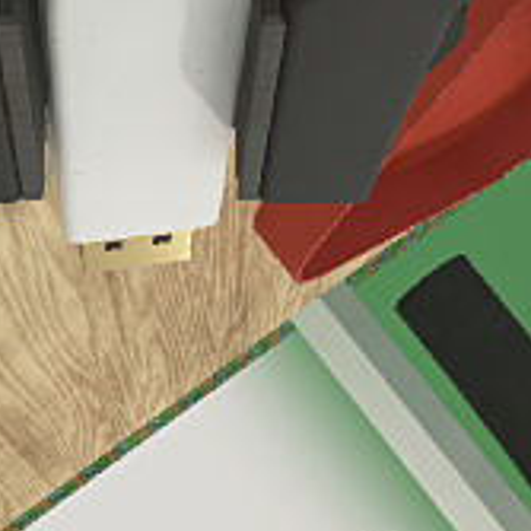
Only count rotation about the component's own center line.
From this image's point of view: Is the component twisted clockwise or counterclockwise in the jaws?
counterclockwise

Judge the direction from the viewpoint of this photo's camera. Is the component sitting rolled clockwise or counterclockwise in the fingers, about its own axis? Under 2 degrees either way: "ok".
counterclockwise

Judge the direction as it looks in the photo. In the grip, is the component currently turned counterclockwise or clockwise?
counterclockwise

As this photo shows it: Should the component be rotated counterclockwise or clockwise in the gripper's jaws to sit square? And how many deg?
9 degrees clockwise
